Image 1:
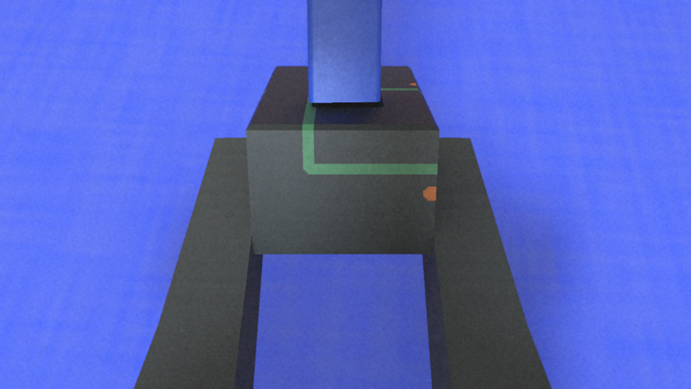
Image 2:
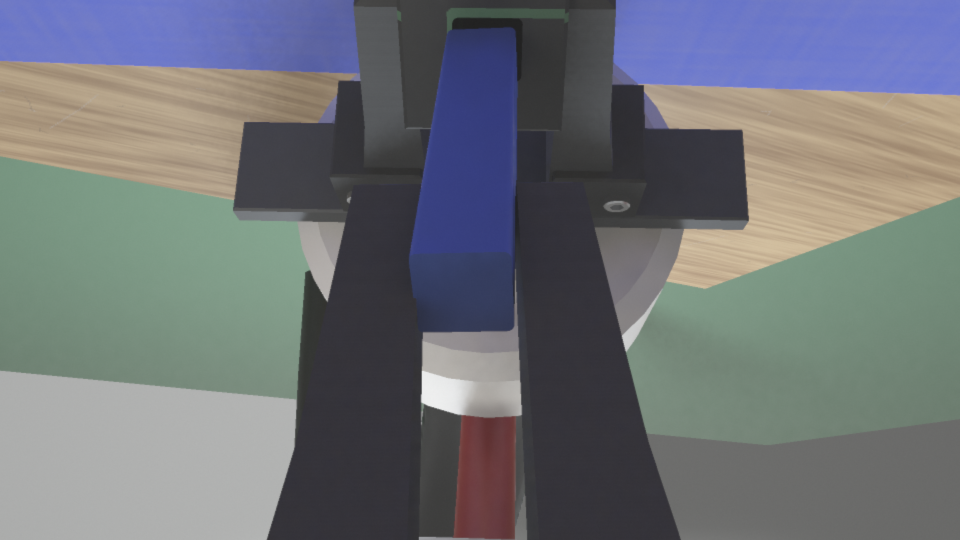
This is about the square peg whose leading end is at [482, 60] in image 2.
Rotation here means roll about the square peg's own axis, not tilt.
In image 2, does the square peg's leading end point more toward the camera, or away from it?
Away
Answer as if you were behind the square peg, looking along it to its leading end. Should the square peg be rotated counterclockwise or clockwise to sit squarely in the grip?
Clockwise
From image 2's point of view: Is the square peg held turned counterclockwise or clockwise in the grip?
Counterclockwise
